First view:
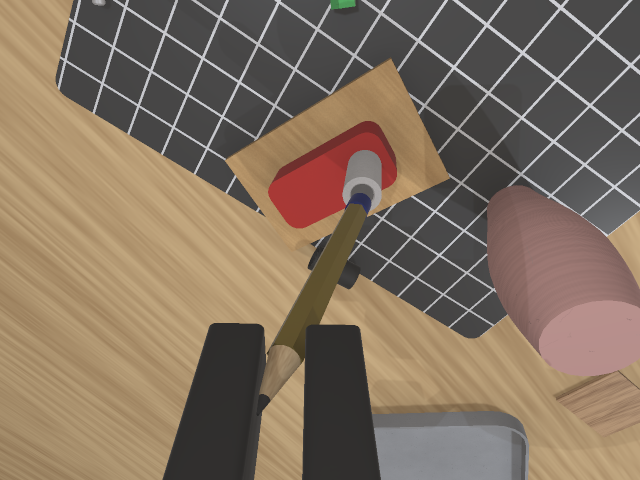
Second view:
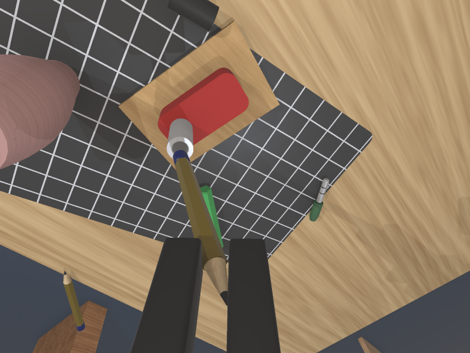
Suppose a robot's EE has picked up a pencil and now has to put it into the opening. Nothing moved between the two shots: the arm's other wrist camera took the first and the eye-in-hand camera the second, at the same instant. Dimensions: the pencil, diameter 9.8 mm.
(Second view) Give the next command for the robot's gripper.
Tilt the pencil's back end 9 degrees left, pivoting on its leading end. Shift the pencil 0.8 mm closer to the camera. Then guide it straight in.
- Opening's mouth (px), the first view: (362, 195)
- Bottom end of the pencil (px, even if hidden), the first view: (360, 202)
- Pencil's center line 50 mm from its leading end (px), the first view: (330, 263)
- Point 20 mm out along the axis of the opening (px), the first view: (360, 215)
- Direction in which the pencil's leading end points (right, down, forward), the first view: [0.29, -0.48, 0.83]
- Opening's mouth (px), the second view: (180, 149)
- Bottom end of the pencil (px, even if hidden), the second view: (180, 156)
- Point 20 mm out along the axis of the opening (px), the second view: (179, 162)
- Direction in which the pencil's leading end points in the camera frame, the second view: [-0.30, -0.51, 0.81]
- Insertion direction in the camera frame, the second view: [-0.14, -0.52, 0.84]
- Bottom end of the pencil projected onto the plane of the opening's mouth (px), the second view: (180, 150)
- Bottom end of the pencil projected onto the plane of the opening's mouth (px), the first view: (361, 193)
